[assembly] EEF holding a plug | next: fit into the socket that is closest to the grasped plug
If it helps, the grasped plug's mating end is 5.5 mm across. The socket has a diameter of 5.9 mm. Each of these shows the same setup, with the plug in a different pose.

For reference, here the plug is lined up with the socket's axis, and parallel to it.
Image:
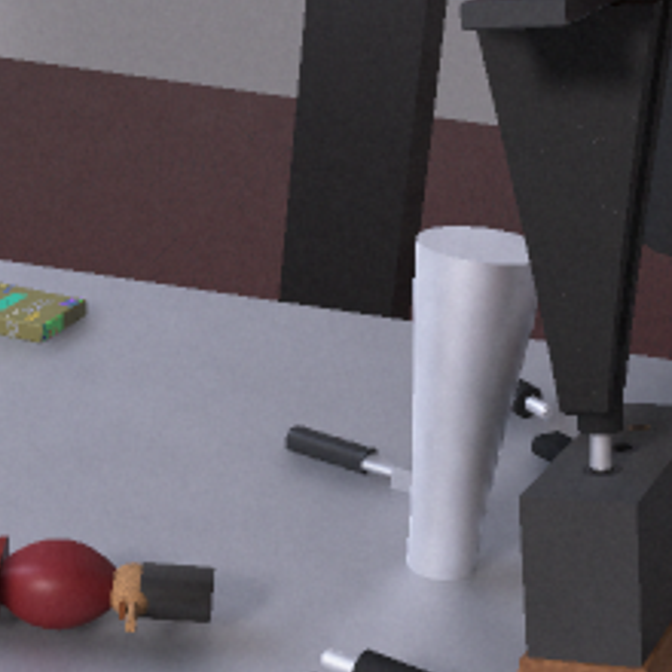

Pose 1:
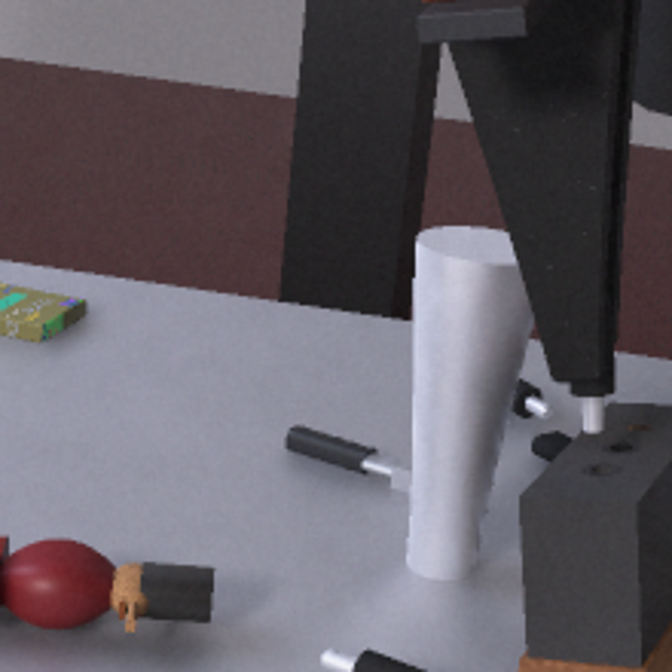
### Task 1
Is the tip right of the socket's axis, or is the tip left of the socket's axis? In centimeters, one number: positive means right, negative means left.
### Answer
-0.17
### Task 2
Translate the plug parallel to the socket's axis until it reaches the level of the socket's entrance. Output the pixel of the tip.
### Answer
(595, 470)

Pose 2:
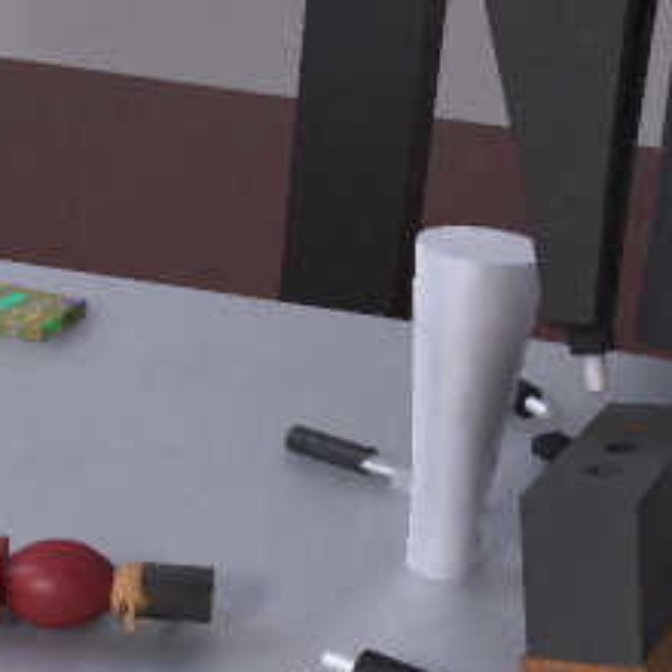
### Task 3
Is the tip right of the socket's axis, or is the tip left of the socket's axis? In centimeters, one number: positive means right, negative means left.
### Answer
-0.02
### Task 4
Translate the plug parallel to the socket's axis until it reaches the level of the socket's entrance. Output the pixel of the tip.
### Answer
(601, 467)

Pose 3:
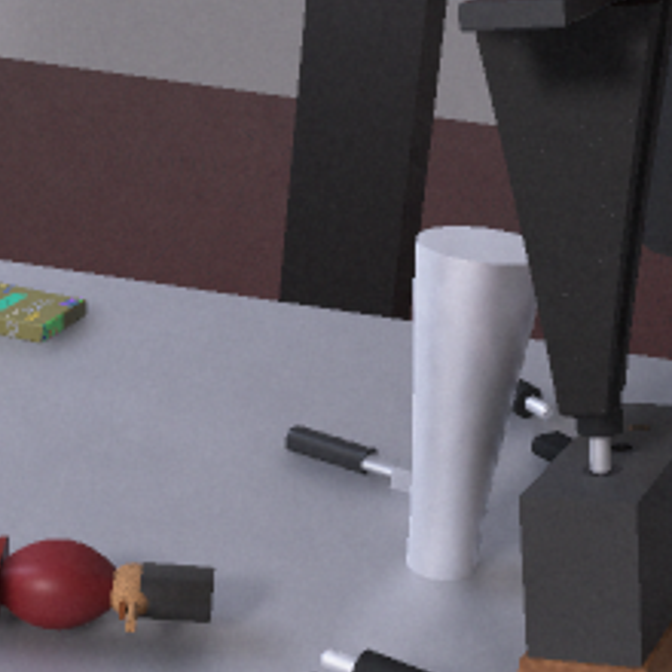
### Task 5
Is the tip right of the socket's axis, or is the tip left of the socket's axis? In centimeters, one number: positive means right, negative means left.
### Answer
-0.02
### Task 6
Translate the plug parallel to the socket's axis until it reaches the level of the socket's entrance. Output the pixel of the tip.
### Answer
(601, 472)

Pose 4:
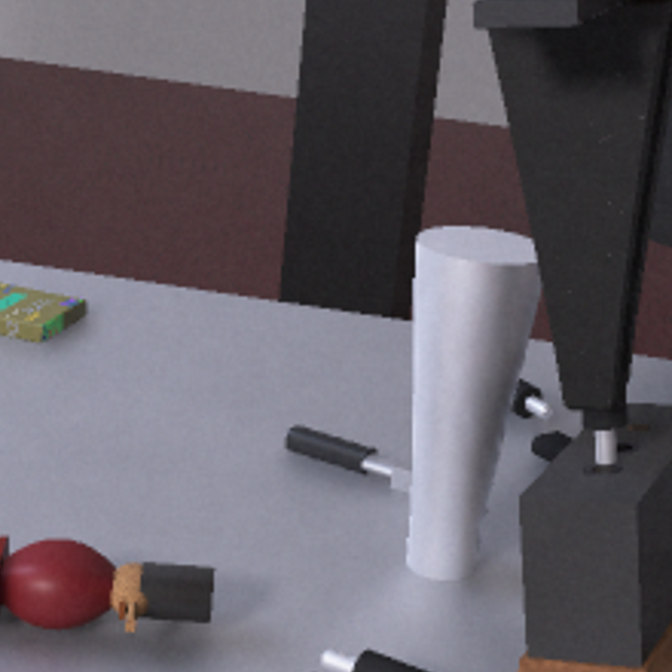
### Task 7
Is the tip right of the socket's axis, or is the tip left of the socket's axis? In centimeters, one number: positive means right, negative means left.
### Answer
0.13
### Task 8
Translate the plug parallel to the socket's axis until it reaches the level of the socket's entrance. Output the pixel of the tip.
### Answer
(606, 464)

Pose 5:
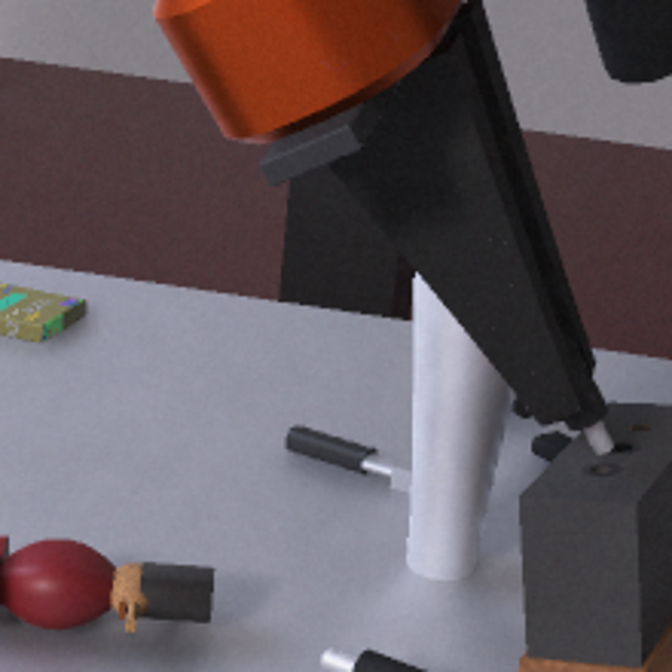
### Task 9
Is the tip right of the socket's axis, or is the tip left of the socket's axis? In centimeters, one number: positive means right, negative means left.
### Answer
0.12
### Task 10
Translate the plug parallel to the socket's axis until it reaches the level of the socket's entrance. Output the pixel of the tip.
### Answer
(606, 462)
